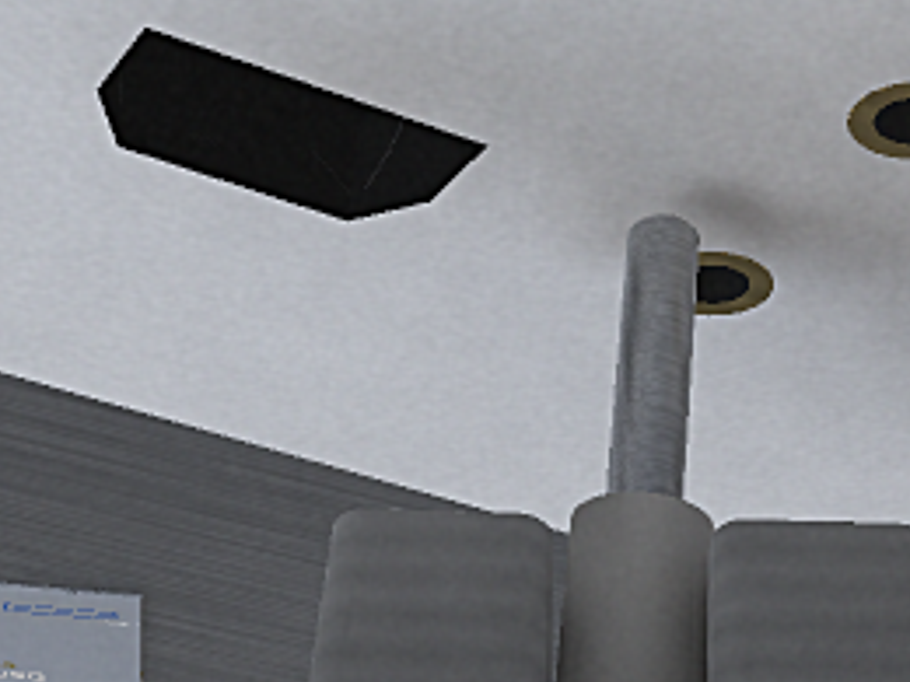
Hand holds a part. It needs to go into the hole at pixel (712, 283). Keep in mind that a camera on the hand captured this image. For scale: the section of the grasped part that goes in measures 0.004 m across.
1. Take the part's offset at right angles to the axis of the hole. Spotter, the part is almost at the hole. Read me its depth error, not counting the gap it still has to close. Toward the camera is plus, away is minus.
+10.7 mm
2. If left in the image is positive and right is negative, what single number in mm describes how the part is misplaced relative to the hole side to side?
+2.8 mm
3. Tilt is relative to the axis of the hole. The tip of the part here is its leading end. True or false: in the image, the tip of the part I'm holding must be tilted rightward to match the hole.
False
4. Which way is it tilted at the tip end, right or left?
right
